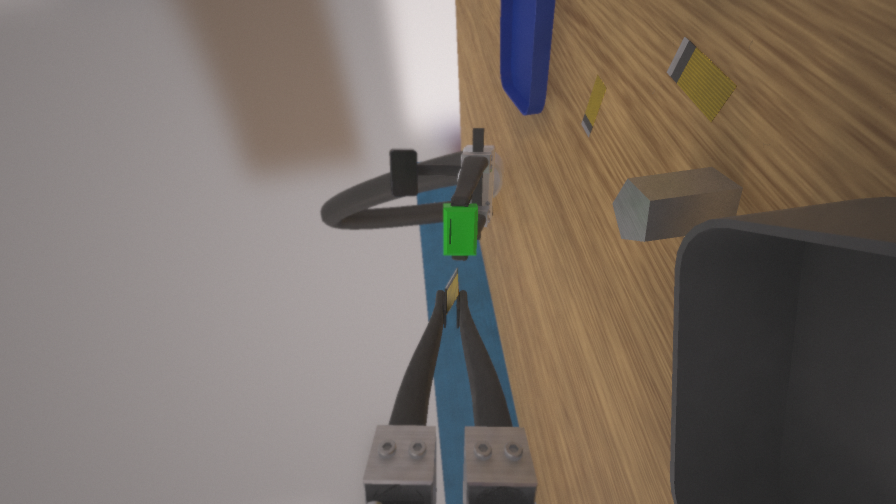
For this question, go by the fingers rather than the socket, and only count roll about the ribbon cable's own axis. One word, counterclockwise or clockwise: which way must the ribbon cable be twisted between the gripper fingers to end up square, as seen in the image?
counterclockwise
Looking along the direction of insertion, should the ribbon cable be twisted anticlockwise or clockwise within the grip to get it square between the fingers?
anticlockwise
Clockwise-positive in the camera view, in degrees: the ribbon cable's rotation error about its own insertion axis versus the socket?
28°
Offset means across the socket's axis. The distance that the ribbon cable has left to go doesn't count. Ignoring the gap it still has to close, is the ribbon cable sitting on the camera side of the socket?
No
